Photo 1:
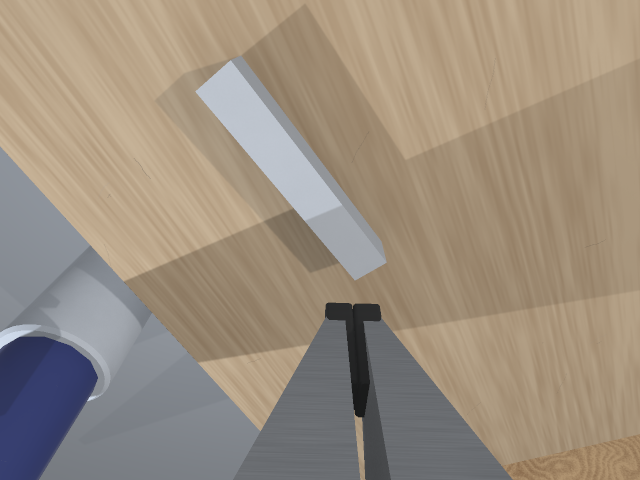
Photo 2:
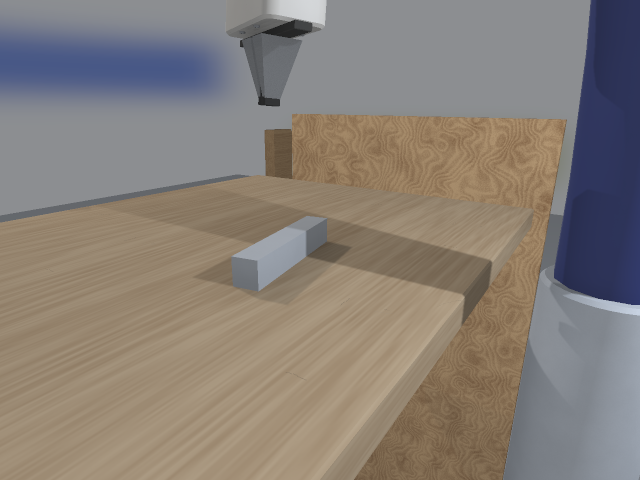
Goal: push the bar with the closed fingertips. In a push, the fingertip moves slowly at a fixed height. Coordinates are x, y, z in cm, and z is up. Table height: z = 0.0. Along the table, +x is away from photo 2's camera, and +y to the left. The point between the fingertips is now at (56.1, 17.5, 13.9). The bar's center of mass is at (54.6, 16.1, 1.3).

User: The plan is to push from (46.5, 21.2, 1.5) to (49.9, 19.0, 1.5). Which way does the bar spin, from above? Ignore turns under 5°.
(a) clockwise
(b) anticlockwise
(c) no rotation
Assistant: c
